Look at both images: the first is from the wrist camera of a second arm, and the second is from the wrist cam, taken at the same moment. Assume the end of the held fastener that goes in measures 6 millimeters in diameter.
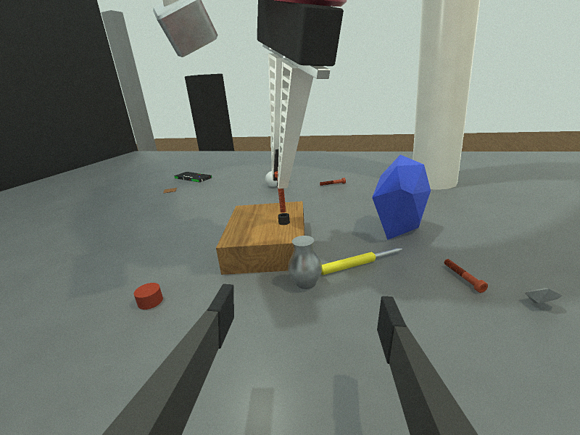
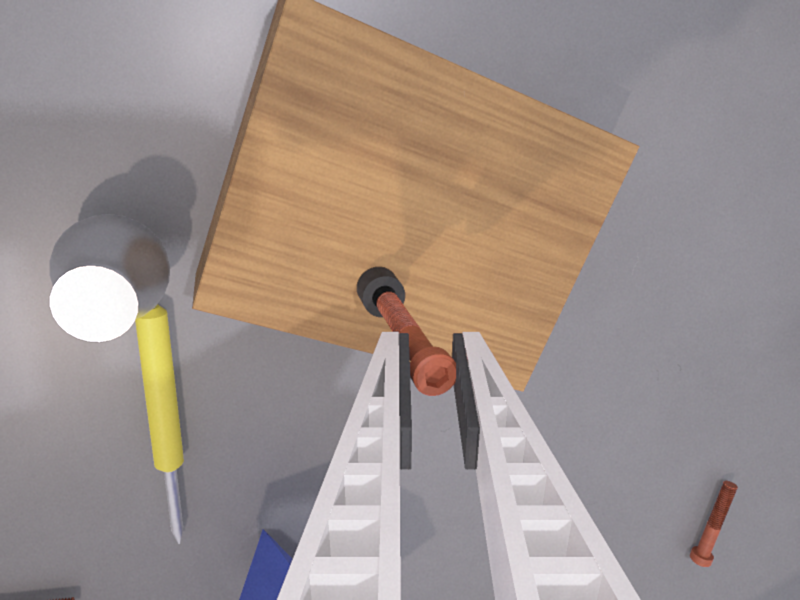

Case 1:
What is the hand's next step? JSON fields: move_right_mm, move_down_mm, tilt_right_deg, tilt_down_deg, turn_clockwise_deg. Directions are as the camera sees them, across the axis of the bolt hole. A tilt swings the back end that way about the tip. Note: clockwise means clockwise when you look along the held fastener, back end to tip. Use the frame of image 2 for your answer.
{"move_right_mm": 0.0, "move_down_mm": 0.0, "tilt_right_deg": 0, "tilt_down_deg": 0, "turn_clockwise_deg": 0}
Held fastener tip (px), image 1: (283, 211)
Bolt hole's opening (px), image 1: (283, 215)
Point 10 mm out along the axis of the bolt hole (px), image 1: (282, 206)
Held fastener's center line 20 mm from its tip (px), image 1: (281, 192)
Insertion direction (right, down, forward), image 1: [0.08, 0.91, 0.40]
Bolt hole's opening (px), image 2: (384, 297)
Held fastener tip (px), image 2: (387, 302)
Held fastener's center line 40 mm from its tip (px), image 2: (435, 374)
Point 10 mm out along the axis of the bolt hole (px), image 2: (393, 311)
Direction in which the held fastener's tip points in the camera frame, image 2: [-0.25, -0.36, 0.90]
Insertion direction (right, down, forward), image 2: [-0.25, -0.36, 0.90]
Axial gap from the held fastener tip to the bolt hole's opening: 4 mm
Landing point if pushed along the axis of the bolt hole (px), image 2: (384, 297)
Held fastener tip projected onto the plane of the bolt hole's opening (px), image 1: (283, 215)
